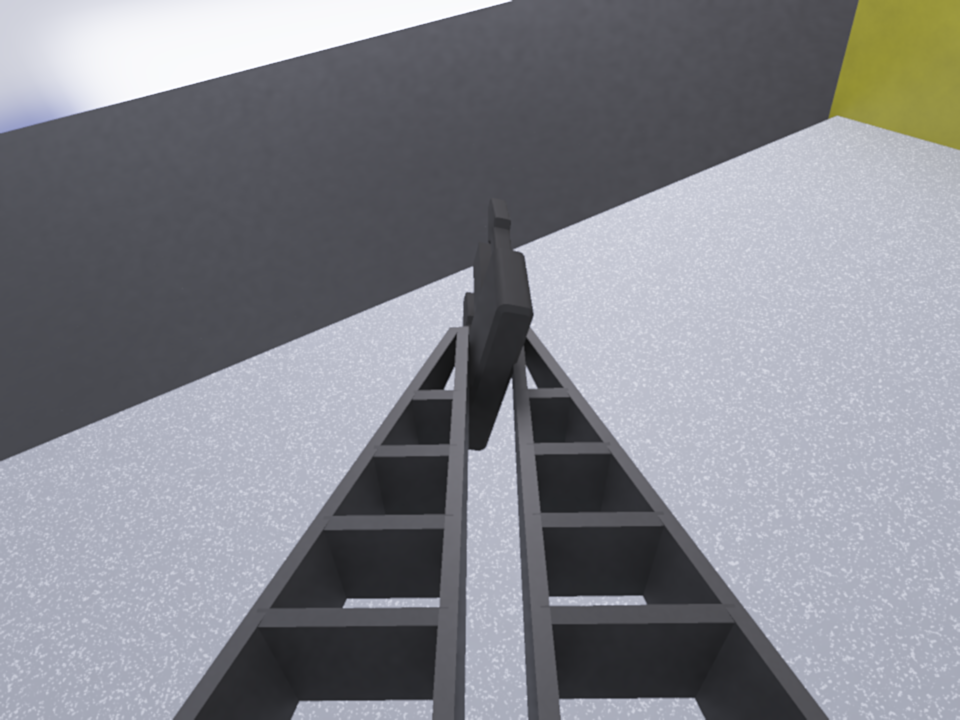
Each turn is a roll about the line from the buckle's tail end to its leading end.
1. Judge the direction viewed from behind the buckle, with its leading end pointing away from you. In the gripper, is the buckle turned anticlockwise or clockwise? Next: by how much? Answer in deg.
15 deg clockwise
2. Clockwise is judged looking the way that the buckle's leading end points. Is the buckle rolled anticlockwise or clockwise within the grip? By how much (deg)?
15 deg clockwise
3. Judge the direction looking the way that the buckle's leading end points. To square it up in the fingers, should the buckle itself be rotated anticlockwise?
Yes
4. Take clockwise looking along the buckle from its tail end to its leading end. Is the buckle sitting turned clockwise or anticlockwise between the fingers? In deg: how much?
15 deg clockwise
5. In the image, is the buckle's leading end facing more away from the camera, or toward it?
Away
